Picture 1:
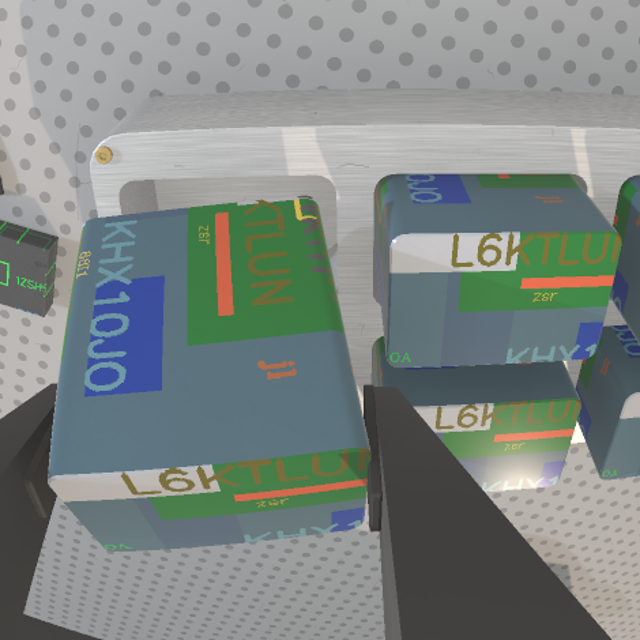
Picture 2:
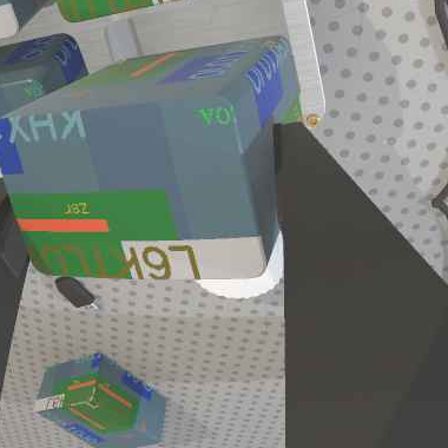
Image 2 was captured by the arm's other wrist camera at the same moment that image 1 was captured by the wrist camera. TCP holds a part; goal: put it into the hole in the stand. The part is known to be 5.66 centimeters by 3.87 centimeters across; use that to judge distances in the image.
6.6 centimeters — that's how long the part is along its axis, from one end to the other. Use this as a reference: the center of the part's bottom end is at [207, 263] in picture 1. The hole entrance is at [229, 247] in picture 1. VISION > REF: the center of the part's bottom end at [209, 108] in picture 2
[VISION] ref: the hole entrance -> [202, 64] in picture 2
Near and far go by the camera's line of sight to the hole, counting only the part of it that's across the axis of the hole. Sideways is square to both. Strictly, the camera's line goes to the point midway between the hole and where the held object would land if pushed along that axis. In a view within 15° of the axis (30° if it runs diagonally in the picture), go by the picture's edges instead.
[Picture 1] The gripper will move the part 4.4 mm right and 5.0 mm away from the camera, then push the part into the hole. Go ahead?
No. Swing the part's rear end 14° left and 12° toward the camera, pivoting on its leading end. Then make that move, and slide it straight in.
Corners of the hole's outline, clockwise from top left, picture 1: [115, 181], [336, 174], [338, 308], [140, 309]
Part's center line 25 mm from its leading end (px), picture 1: [210, 342]
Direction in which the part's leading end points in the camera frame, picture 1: [-0.16, -0.69, 0.70]
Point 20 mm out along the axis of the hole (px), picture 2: [196, 93]
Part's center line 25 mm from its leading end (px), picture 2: [182, 135]
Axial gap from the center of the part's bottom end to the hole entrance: 19.6 mm
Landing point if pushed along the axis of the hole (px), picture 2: [213, 79]
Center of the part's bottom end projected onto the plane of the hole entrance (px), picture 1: [219, 227]

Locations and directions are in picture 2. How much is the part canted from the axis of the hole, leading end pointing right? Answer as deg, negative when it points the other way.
14

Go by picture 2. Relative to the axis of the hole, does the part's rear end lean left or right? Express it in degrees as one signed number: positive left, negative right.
14

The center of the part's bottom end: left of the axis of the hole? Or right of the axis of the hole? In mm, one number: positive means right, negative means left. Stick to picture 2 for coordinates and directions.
4.6

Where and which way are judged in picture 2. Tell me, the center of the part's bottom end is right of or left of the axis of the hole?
Right
